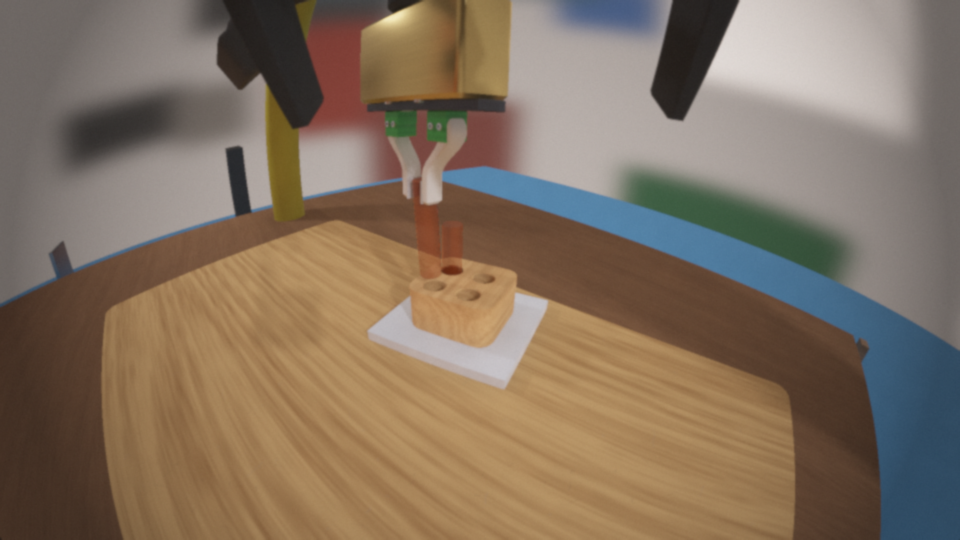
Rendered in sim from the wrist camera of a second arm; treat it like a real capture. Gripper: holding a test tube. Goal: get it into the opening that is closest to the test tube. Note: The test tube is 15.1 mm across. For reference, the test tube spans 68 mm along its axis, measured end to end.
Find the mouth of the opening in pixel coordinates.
(434, 285)
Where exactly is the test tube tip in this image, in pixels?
(431, 274)
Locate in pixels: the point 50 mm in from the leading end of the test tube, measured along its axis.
(425, 206)
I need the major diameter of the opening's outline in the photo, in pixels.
23 px
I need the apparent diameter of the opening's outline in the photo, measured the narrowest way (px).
11 px
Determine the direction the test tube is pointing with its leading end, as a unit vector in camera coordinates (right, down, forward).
[0.00, 0.88, 0.48]
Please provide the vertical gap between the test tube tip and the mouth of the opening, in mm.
8 mm
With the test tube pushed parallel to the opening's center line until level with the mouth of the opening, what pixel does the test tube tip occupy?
(431, 283)
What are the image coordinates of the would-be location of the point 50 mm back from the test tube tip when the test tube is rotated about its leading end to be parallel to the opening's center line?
(429, 205)
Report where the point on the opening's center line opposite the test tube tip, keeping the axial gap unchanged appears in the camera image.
(434, 275)
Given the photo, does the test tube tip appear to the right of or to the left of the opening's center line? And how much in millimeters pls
left, 2 mm
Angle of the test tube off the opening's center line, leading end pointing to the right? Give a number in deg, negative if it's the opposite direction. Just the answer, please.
3
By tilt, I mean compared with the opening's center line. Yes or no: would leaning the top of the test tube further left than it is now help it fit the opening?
no
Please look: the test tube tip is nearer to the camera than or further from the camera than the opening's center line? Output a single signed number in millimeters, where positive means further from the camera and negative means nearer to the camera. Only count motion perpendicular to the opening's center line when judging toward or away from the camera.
2
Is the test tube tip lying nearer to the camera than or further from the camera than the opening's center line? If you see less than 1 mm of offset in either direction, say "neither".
further
